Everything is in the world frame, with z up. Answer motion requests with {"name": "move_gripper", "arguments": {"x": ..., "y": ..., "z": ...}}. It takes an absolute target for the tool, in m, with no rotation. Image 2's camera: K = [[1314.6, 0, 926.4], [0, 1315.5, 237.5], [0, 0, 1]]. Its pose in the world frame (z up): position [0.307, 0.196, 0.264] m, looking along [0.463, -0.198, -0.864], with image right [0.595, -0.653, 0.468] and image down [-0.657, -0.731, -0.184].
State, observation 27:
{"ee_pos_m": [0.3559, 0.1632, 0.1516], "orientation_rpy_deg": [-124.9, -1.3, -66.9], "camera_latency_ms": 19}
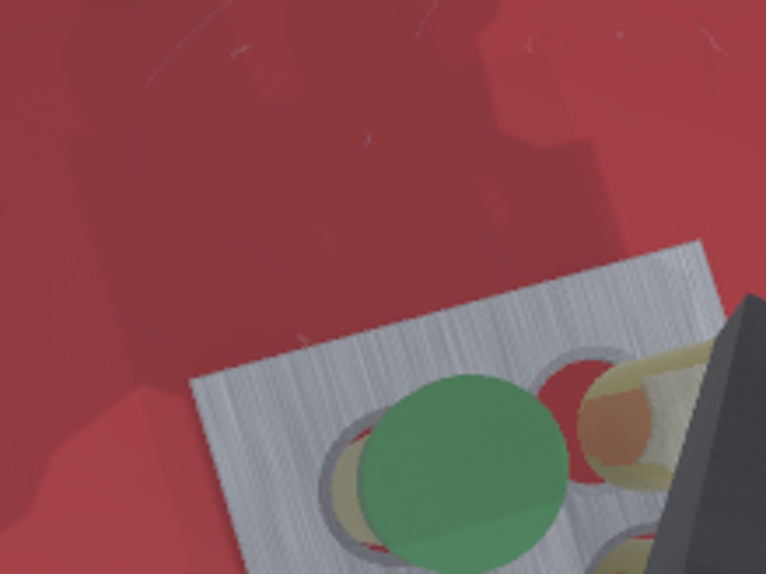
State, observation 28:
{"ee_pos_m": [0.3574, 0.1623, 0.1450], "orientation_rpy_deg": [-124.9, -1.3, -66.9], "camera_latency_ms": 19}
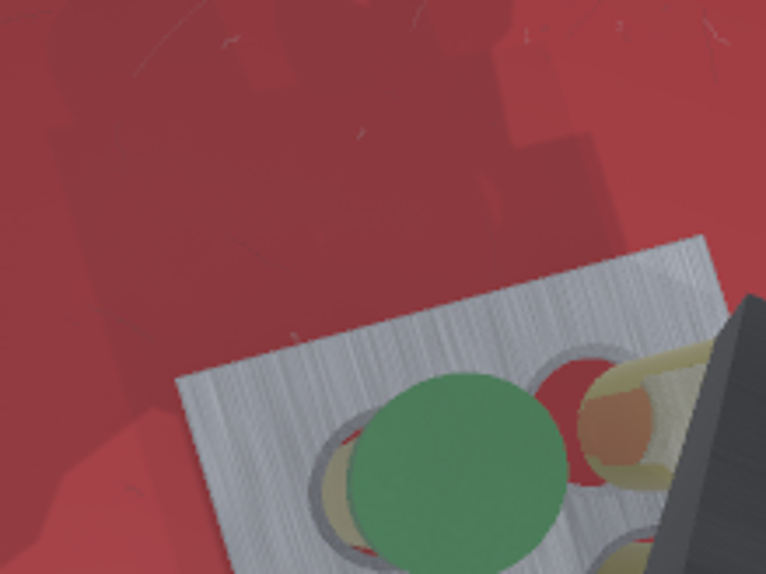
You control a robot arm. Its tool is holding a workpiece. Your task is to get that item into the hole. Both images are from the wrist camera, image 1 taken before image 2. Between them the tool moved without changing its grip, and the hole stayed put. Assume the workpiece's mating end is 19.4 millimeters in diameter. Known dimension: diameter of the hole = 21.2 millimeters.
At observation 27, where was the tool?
[0.3559, 0.1632, 0.1516]
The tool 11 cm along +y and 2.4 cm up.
{"name": "move_gripper", "arguments": {"x": 0.3574, "y": 0.2723, "z": 0.1690}}
